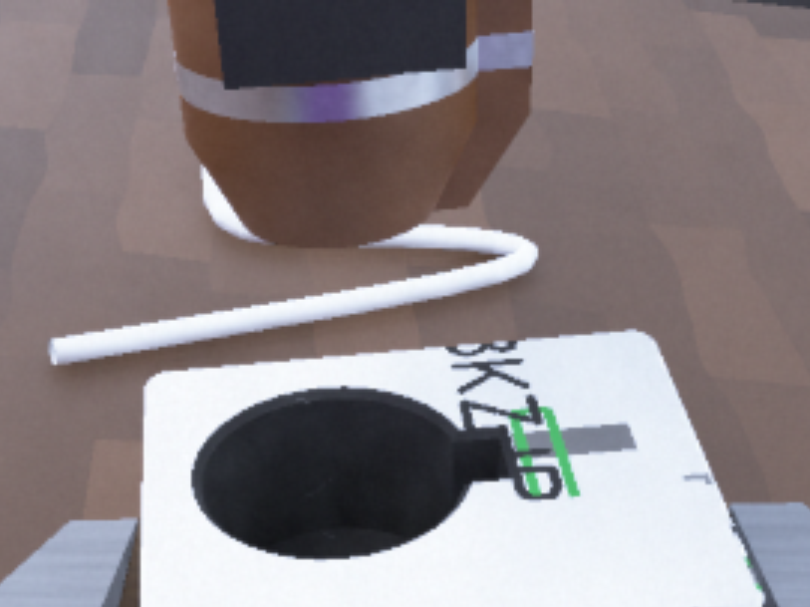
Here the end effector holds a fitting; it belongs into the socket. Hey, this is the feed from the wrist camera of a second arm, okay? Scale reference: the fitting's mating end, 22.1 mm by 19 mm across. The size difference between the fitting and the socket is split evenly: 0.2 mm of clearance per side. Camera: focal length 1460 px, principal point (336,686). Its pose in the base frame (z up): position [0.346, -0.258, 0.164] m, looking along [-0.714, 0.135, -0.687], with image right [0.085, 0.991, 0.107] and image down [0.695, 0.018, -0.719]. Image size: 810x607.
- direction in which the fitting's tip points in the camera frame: [0.07, 0.78, 0.63]

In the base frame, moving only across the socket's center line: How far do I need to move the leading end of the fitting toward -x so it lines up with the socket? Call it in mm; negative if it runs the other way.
-5.3
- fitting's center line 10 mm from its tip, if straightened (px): (328,60)
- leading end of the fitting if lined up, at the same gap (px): (317,251)

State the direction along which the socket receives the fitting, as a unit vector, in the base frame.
[-0.02, 0.16, -0.99]
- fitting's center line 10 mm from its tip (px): (326,53)
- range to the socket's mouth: 10.8 cm

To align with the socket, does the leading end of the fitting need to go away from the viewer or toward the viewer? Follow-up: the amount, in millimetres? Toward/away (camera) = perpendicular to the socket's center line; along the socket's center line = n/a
5.4 mm toward

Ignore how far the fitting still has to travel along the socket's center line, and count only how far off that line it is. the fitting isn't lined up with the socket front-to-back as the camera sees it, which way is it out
back, away from the camera

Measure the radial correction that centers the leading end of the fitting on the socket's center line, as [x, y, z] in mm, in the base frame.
[5.3, -1.7, -0.4]
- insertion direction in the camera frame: [0.05, 0.70, 0.71]
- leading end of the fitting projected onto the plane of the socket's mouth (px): (348,422)
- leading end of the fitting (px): (337,209)
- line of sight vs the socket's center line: 53°
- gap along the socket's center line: 17.3 mm
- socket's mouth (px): (332,467)

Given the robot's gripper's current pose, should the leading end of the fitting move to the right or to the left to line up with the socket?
left

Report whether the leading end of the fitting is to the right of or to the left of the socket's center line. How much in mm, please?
1.4 mm right

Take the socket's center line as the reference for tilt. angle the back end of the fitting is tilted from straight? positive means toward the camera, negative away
-7°
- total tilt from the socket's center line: 7°
